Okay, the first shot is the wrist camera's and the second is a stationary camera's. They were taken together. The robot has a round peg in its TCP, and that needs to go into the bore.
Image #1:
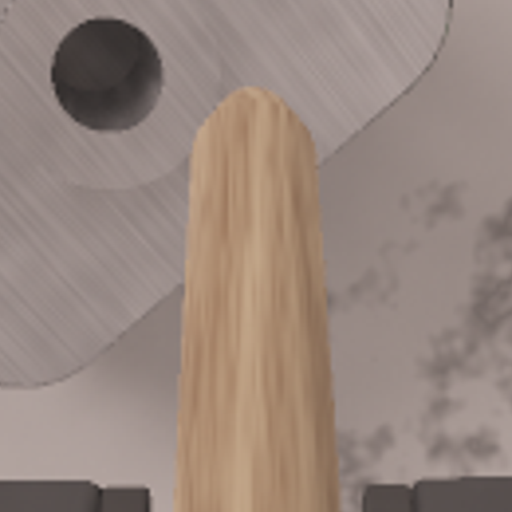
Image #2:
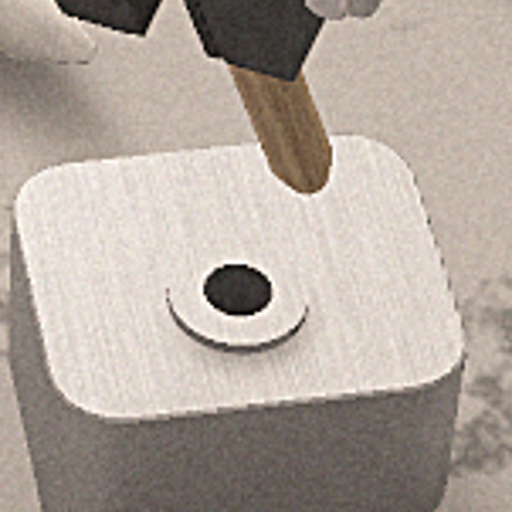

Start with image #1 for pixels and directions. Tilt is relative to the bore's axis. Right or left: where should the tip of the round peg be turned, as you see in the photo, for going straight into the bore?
left
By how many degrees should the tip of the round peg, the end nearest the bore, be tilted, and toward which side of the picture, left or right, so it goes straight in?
8° to the left
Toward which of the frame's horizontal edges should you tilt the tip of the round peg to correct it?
Toward the bottom edge
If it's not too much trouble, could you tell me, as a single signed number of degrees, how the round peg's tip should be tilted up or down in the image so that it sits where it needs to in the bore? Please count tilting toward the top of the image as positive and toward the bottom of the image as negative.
-17°
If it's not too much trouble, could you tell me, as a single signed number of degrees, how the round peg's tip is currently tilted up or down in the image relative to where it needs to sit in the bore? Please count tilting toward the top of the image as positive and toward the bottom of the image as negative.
+17°
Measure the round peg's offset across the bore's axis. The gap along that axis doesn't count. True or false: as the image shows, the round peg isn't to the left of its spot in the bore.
True
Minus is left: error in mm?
7.7 mm
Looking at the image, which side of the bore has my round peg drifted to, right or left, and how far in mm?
Right, 7.7 mm
